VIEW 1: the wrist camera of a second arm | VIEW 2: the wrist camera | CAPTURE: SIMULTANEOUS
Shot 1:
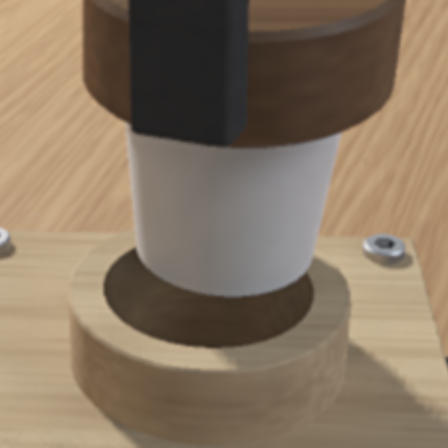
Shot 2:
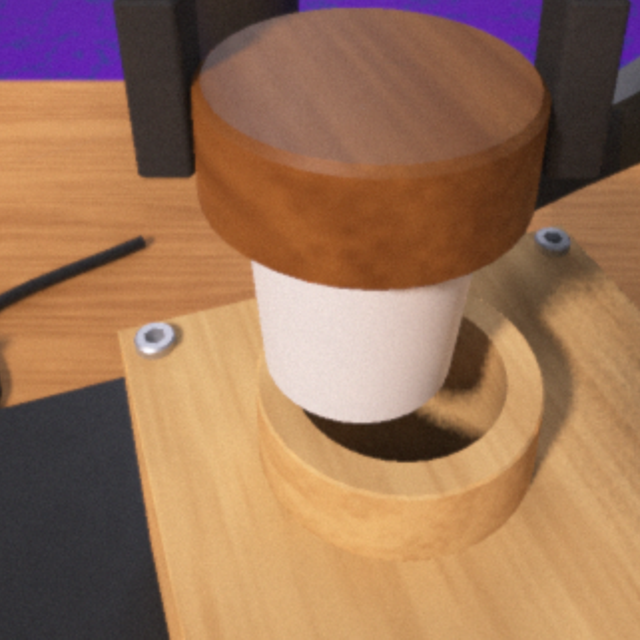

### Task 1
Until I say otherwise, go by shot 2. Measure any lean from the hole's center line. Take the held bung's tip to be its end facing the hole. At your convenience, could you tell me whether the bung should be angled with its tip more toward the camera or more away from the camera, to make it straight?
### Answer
Away
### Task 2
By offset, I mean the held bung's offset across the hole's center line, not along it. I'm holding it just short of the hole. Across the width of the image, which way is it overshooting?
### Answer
To the left.
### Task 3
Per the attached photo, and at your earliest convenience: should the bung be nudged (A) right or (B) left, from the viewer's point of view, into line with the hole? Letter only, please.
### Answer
A
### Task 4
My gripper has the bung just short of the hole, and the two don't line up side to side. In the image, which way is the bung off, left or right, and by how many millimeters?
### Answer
Left, 6.0 mm
